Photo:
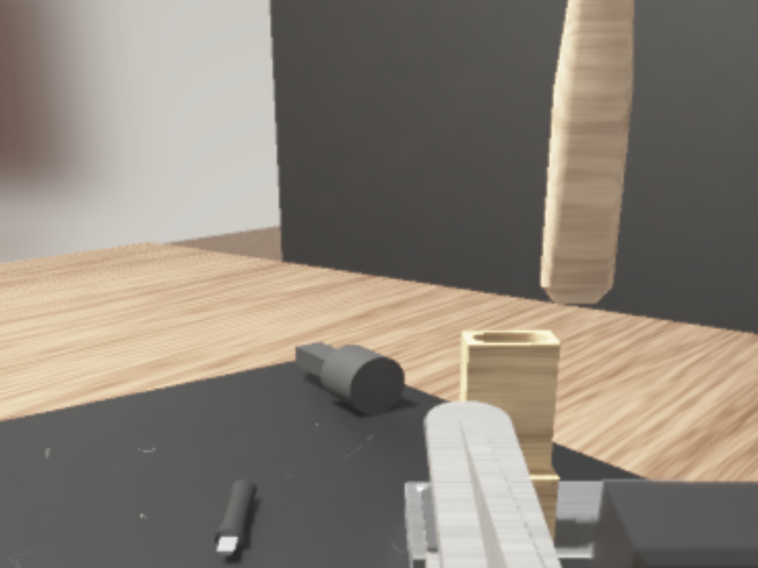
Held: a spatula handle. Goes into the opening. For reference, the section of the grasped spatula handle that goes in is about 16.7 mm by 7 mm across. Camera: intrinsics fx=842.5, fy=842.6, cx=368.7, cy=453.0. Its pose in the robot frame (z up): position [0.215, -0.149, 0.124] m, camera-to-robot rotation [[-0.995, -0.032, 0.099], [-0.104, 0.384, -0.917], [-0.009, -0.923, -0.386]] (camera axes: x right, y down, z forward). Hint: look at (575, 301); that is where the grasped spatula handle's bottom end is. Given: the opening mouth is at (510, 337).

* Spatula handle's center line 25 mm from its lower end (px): (584, 191)
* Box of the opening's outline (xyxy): [471, 332, 548, 343]
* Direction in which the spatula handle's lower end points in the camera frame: [0.01, 0.92, 0.39]
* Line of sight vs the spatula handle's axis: 78°
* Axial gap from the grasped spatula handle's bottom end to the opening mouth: 11.8 mm
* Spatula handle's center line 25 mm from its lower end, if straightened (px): (584, 191)
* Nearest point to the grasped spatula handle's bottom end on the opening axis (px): (512, 291)
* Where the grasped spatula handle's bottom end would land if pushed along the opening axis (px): (570, 350)
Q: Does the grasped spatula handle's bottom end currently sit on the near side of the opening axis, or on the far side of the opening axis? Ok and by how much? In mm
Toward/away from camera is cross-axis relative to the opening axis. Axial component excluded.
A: 9.4 mm to the near side
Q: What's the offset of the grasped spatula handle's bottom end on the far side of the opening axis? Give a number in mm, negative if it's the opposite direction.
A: -9.4
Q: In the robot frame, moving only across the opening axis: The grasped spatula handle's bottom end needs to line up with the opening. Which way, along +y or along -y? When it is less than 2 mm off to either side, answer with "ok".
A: -y
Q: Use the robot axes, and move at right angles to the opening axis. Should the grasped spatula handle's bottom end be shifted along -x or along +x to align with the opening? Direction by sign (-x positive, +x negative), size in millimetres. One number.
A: -14.0
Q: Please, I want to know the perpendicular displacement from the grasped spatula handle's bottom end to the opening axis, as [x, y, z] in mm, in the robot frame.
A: [14.0, -10.9, 0.0]
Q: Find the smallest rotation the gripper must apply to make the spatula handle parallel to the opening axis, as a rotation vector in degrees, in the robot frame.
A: [0, 0, 0]
